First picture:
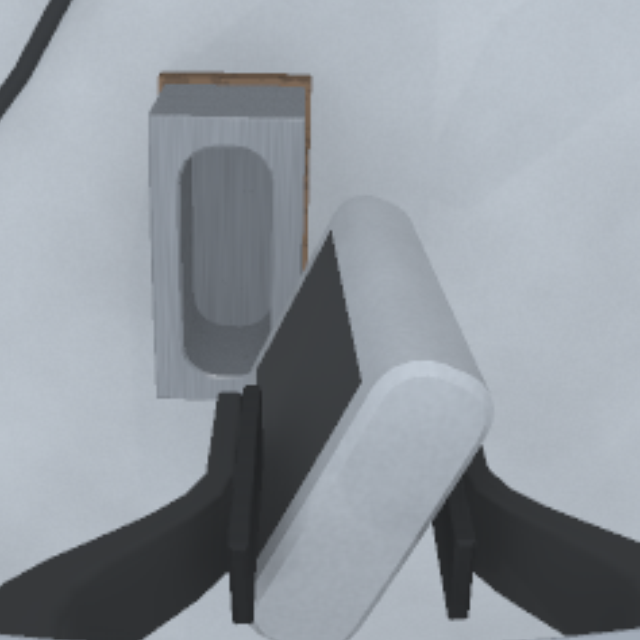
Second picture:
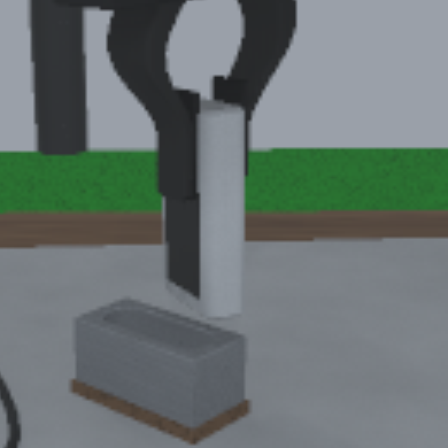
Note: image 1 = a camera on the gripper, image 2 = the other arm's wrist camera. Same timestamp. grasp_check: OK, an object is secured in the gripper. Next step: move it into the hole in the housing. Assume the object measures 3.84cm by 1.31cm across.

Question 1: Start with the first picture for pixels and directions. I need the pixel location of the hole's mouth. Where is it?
(226, 268)
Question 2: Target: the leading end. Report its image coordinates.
(330, 305)
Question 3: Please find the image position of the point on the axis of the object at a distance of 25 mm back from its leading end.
(341, 376)
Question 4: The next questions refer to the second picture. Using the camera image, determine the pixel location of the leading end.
(203, 301)
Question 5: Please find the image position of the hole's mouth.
(157, 326)
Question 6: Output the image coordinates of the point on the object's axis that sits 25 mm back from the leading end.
(201, 223)
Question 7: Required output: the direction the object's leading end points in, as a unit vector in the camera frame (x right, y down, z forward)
[0.04, 0.93, 0.37]
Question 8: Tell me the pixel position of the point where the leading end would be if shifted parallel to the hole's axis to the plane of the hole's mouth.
(202, 314)
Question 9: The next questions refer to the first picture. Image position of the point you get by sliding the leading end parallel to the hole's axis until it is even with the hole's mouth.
(329, 294)
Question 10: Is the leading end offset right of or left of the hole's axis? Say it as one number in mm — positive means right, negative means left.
+16.5
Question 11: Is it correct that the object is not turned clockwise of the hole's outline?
No
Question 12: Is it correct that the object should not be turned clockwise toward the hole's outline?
Yes
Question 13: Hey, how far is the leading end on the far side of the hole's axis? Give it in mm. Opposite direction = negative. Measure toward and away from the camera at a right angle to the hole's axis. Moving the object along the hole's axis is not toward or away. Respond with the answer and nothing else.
+3.9
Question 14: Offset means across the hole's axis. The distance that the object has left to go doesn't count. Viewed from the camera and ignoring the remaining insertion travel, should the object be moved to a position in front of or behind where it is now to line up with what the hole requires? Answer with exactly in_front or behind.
in_front
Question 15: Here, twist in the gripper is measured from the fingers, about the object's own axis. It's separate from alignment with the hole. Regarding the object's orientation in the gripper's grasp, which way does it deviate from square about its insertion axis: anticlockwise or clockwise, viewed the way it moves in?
Clockwise
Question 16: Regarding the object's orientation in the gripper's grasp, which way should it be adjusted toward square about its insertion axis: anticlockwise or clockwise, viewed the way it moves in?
Anticlockwise
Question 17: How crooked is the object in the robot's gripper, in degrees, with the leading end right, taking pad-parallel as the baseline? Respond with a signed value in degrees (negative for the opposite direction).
-2
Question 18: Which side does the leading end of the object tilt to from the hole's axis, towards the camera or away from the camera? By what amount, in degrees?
3° away
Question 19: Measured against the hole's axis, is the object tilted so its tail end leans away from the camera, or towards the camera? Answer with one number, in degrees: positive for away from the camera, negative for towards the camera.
-3
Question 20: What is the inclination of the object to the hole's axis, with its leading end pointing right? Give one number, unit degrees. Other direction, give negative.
-1
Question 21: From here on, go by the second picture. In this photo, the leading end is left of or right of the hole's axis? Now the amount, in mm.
13.9 mm right
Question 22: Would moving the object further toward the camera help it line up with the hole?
Yes
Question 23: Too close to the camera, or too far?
Too far.
